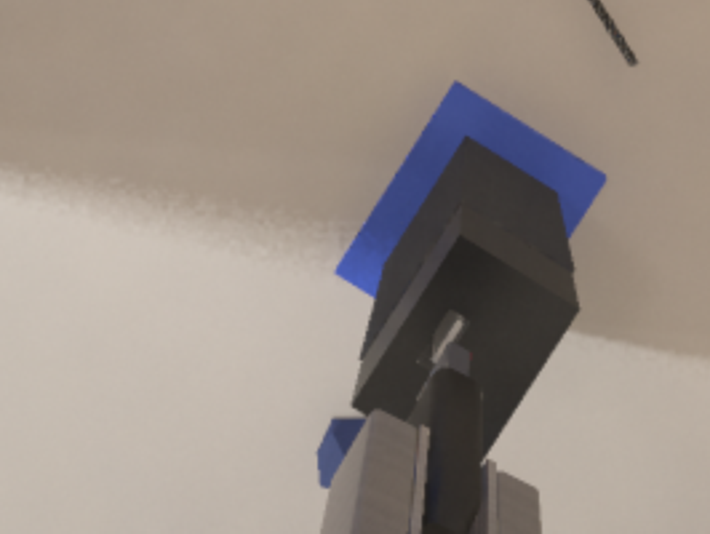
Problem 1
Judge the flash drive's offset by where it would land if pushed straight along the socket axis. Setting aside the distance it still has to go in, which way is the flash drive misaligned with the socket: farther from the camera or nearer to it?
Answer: Farther

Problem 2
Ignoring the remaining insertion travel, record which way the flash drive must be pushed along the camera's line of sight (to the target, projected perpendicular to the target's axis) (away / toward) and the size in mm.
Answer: Toward, 2.0 mm

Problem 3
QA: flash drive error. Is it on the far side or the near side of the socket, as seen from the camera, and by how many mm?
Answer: Far side, 2.0 mm
